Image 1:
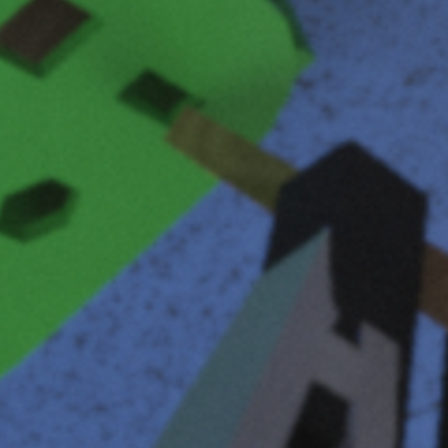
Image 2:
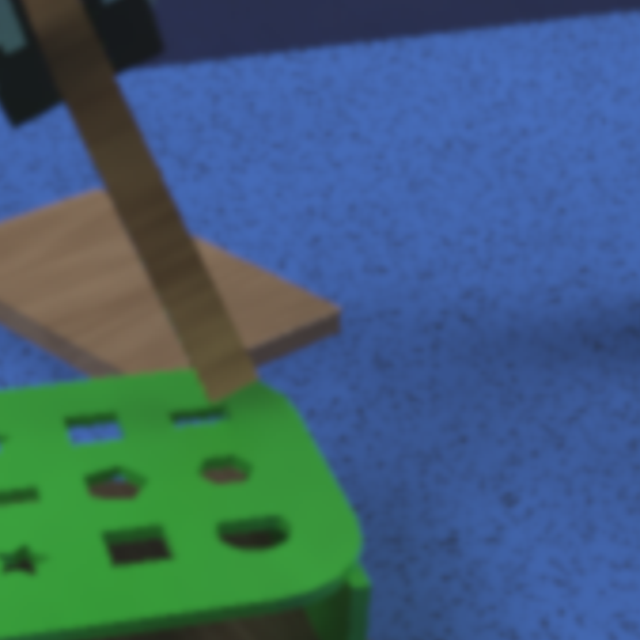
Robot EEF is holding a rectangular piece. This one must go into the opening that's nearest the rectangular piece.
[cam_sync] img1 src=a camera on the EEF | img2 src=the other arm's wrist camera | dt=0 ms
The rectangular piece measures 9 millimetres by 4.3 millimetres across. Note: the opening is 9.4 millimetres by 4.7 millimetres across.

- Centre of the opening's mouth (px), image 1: [160, 100]
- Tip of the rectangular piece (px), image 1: [205, 144]
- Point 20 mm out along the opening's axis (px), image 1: [207, 240]
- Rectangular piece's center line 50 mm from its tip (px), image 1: [394, 260]
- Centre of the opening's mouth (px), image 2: [199, 415]
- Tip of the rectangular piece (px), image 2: [233, 390]
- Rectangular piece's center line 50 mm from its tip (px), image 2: [97, 107]
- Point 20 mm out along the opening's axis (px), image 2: [199, 306]
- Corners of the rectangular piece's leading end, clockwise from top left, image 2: [208, 401], [255, 377], [259, 378], [211, 403]
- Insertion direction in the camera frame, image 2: [0.00, 0.77, 0.64]
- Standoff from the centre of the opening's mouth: 4 mm
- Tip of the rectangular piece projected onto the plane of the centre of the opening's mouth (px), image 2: [233, 410]
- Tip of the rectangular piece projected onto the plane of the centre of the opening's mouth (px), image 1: [196, 119]
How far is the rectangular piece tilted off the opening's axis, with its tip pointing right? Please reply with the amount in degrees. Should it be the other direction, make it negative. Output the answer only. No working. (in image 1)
-12
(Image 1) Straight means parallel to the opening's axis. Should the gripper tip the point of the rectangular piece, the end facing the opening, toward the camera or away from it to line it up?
Toward the camera
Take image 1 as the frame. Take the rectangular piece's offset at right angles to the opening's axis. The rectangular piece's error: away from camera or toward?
Away from the camera.
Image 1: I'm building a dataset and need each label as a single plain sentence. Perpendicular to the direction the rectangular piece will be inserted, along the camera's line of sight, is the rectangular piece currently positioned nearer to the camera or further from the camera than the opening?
It is positioned further from the camera.
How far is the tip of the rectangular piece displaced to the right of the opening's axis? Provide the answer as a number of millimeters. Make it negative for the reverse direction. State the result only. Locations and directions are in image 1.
3
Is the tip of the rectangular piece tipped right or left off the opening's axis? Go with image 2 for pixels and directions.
Right
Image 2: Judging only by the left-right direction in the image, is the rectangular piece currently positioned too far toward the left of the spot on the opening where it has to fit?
No
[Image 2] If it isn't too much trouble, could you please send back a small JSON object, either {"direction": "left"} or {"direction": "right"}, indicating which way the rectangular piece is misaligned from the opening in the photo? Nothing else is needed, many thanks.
{"direction": "right"}
